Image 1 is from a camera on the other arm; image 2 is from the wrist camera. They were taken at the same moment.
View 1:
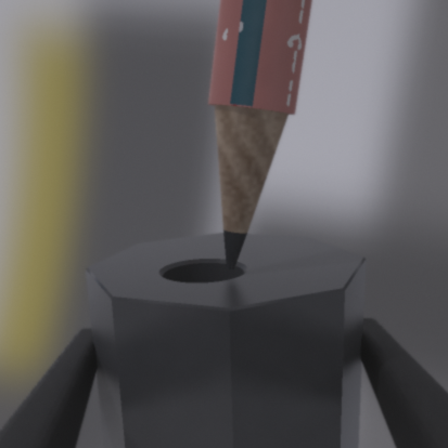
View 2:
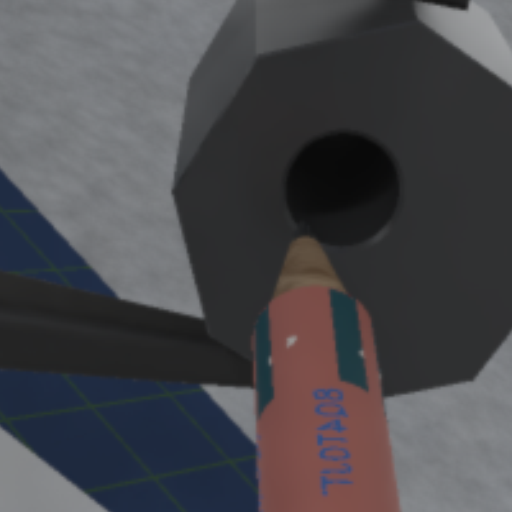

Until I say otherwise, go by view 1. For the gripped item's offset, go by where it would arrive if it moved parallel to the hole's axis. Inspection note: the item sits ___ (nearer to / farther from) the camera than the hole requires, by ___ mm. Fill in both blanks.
Nearer to, 4.3 mm
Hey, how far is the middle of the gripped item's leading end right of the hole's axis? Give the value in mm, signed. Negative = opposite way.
4.7
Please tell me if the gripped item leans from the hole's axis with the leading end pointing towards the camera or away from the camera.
Towards
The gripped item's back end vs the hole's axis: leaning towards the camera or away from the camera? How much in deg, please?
3 degrees away
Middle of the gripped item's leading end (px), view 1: (230, 268)
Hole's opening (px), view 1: (203, 269)
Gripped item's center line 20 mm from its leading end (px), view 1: (246, 148)
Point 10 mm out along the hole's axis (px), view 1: (200, 214)
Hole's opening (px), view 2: (342, 192)
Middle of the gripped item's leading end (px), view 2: (302, 226)
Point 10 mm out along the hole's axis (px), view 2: (346, 219)
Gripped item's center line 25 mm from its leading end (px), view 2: (312, 333)
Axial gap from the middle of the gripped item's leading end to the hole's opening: 1.3 mm
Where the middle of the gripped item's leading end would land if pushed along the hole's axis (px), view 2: (302, 222)
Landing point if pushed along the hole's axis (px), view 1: (230, 275)
